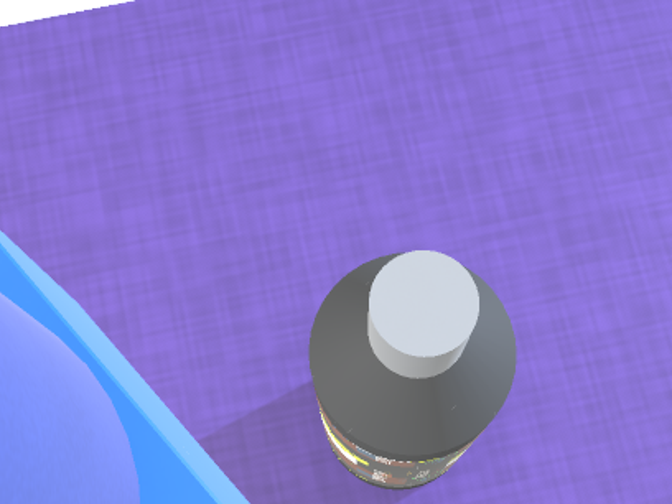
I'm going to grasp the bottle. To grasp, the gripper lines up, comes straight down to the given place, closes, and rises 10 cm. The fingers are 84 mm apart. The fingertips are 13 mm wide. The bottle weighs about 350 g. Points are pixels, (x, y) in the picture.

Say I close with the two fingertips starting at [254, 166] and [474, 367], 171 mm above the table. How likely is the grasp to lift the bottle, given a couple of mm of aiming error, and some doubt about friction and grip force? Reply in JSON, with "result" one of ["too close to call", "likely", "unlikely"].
{"result": "likely"}
